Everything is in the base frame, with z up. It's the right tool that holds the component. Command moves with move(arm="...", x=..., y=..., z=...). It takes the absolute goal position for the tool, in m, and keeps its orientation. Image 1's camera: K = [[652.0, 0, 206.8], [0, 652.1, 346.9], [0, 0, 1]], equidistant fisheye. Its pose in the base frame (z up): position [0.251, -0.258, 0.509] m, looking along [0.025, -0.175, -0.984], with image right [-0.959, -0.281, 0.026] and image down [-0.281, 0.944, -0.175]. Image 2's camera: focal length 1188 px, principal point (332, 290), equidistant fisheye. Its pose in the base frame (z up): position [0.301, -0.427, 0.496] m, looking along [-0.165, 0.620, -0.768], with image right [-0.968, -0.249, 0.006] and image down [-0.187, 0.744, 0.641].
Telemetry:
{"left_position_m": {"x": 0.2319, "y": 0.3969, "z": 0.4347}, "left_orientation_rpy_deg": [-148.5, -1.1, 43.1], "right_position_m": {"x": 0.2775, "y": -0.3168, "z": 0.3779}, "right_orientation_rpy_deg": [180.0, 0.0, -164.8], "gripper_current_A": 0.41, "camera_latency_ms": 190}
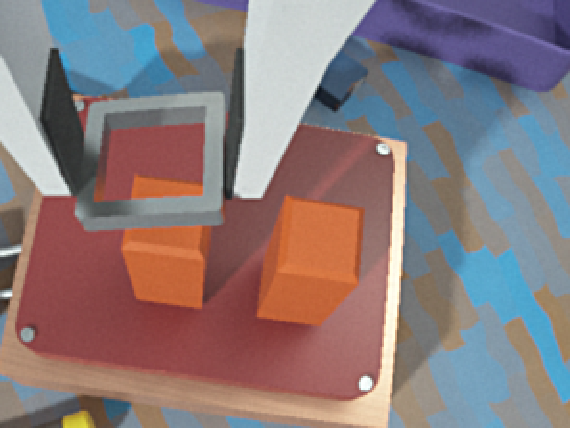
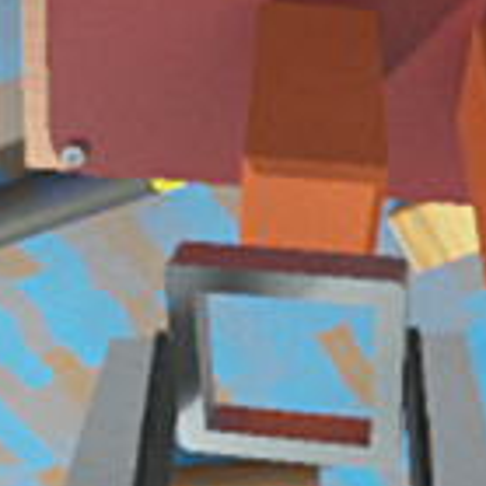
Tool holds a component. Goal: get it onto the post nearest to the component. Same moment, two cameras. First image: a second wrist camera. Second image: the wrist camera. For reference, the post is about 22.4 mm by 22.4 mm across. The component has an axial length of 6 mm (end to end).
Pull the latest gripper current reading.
0.41 A

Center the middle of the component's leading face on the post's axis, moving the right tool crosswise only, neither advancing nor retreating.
move(arm="right", x=0.2755, y=-0.3169, z=0.3779)

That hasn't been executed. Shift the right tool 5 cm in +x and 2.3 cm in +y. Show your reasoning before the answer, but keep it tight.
Now at {"x": 0.2775, "y": -0.3168, "z": 0.3779}
Move by {"x": 0.0500, "y": 0.0230, "z": 0.0000}
x: 0.2775 + 0.0500 = 0.3275
y: -0.3168 + 0.0230 = -0.2938
z: 0.3779 + 0.0000 = 0.3779
=> move(arm="right", x=0.3275, y=-0.2938, z=0.3779)
